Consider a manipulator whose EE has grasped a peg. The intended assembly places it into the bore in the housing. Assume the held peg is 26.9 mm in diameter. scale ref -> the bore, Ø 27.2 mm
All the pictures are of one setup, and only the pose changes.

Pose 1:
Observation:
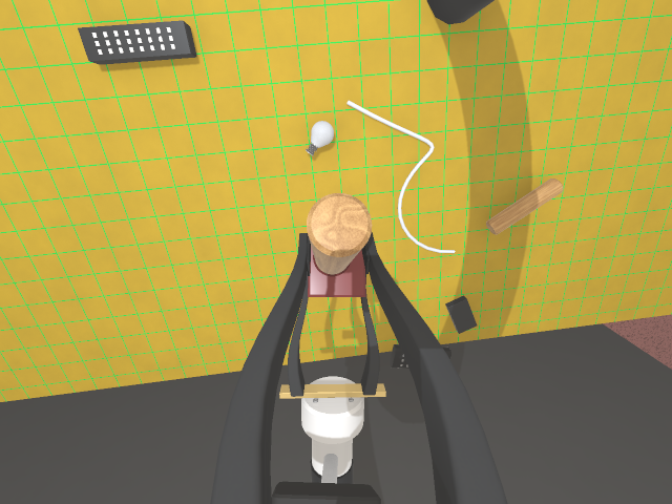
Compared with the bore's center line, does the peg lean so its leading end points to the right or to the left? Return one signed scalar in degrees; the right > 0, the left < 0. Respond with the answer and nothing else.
0

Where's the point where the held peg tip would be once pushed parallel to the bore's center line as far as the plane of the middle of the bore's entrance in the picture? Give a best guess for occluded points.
(332, 257)

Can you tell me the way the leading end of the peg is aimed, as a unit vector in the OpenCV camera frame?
[-0.06, 0.14, 0.99]

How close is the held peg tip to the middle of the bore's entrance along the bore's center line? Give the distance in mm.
Hard to tell from nearly end-on: roughly 0 to 10 mm. A look from the side would help.

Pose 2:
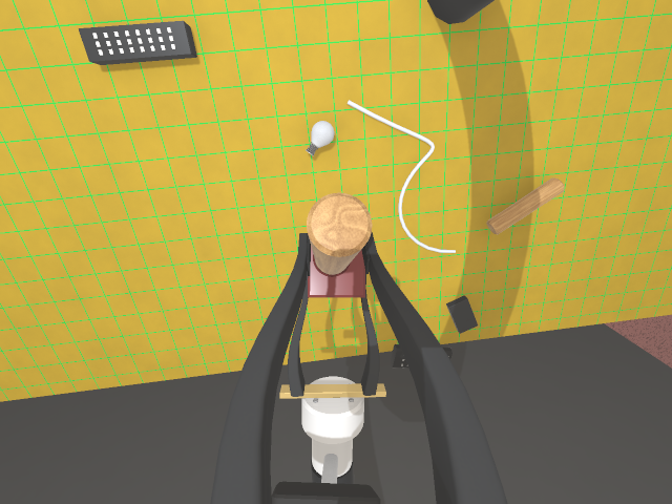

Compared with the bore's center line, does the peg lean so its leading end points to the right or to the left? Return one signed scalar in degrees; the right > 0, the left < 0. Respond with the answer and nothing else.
0

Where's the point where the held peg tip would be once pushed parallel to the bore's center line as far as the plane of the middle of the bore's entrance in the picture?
(332, 257)

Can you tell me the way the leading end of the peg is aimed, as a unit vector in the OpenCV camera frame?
[-0.06, 0.14, 0.99]

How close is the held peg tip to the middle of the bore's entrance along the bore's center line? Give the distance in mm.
Hard to tell from nearly end-on: roughly 0 to 10 mm. A look from the side would help.

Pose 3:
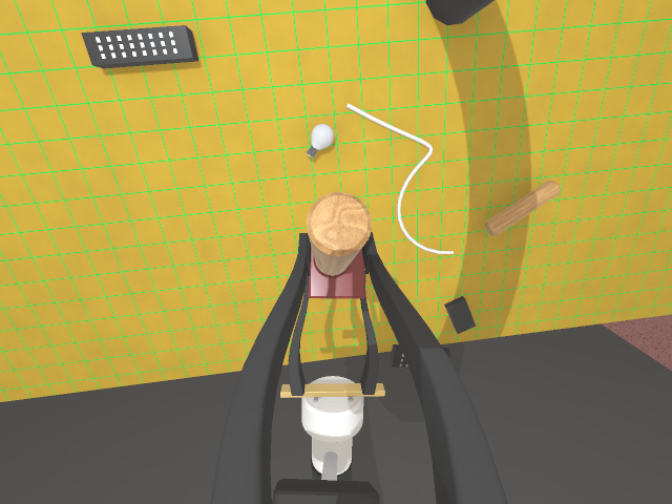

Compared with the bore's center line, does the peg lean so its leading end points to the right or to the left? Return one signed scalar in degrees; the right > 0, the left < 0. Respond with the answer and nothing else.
0

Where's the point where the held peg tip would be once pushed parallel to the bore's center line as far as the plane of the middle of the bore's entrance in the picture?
(332, 259)

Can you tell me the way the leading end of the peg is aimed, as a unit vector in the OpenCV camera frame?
[-0.06, 0.15, 0.99]

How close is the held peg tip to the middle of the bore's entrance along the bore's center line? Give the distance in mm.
Hard to tell from nearly end-on: roughly 0 to 15 mm. A look from the side would help.

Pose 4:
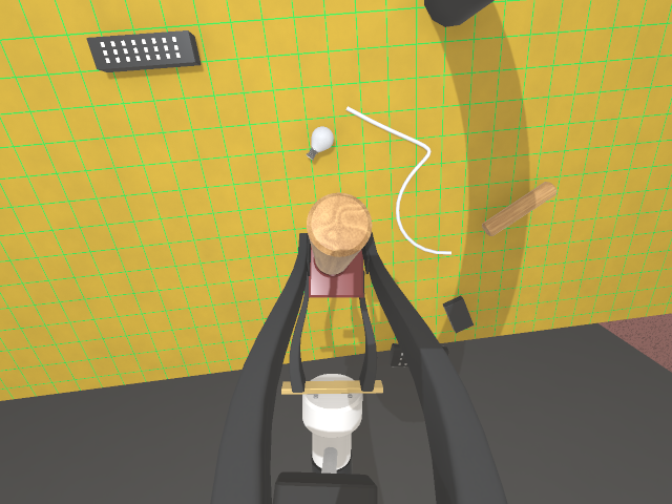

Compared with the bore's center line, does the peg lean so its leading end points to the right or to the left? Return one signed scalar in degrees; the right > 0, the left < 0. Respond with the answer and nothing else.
0

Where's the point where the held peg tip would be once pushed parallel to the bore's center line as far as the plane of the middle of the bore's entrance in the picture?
(331, 259)

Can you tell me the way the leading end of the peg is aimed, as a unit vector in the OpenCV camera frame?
[-0.06, 0.14, 0.99]

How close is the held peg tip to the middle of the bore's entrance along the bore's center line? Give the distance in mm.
Hard to tell from nearly end-on: roughly 0 to 23 mm. A look from the side would help.

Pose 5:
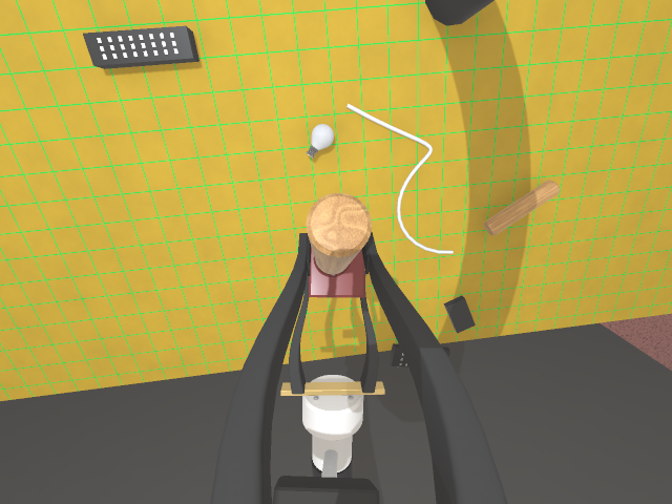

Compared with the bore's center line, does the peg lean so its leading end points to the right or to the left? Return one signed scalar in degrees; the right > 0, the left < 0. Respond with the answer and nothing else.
0

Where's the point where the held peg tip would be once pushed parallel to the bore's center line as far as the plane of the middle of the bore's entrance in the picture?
(332, 258)

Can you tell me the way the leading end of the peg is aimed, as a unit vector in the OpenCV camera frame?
[-0.05, 0.14, 0.99]

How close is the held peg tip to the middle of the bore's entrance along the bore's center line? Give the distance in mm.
Hard to tell from nearly end-on: roughly 0 to 17 mm. A look from the side would help.

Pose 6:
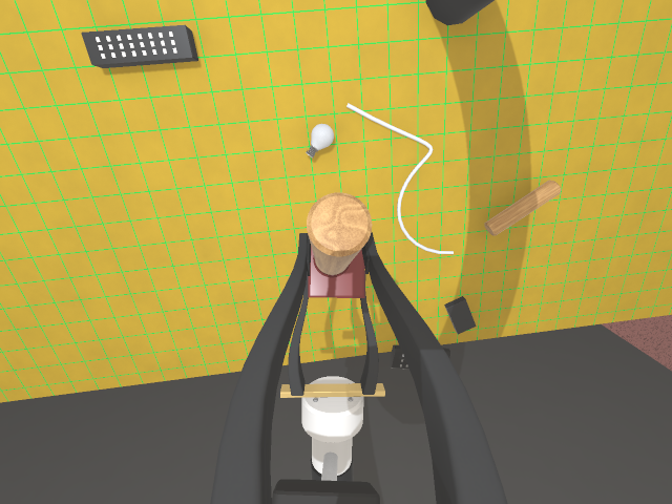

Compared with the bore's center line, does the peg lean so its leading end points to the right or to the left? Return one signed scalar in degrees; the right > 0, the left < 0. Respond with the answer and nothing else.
0

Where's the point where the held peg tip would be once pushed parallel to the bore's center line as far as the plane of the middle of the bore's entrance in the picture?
(332, 258)

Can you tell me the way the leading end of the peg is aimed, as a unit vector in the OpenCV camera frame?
[-0.06, 0.14, 0.99]

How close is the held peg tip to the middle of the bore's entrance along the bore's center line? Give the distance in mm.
Hard to tell from nearly end-on: roughly 0 to 14 mm. A look from the side would help.

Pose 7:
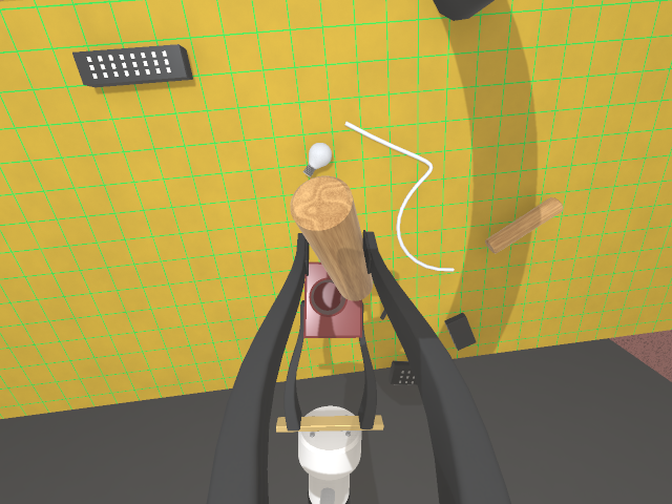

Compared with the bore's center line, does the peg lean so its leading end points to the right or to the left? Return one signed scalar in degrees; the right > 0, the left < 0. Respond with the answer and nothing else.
13

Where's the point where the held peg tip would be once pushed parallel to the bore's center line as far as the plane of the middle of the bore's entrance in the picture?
(354, 284)

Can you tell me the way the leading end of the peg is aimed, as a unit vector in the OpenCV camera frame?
[0.17, 0.40, 0.90]

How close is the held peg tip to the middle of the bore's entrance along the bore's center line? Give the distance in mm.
Hard to tell from nearly end-on: roughly 0 to 16 mm. A look from the side would help.

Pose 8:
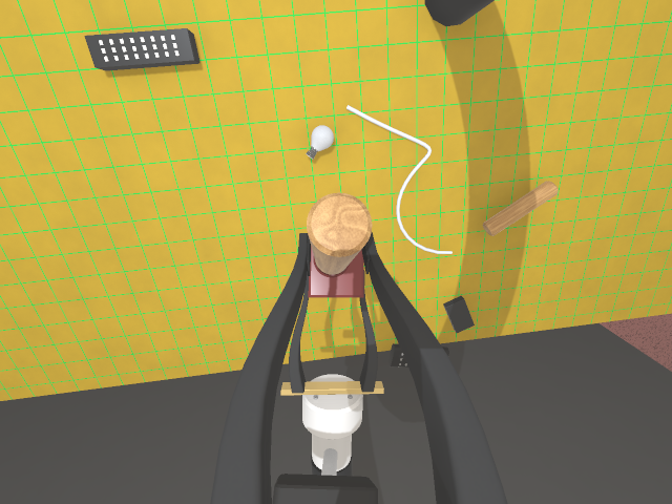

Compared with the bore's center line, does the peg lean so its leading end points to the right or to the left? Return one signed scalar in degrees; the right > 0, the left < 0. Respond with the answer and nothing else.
0

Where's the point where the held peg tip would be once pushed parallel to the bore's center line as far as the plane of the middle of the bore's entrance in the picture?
(331, 259)

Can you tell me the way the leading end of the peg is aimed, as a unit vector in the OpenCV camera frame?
[-0.06, 0.14, 0.99]

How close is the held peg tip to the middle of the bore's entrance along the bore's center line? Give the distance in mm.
Hard to tell from nearly end-on: roughly 0 to 20 mm. A look from the side would help.
